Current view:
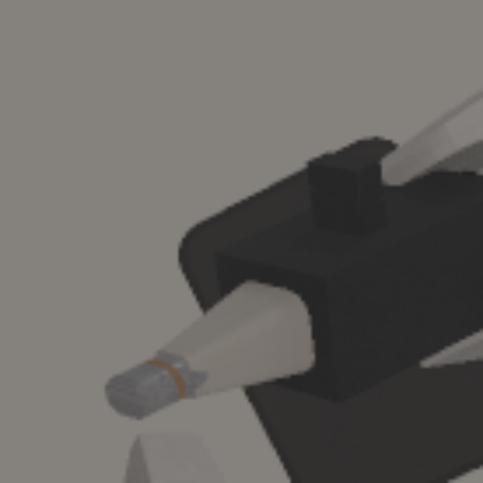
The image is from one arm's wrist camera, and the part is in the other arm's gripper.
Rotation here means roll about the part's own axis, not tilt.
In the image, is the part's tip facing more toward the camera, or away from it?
Toward

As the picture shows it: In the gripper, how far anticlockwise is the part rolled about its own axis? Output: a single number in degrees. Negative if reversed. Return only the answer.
-32

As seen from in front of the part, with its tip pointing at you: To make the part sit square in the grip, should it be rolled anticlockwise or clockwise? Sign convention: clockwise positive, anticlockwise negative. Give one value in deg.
-32

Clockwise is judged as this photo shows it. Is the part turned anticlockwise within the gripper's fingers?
No
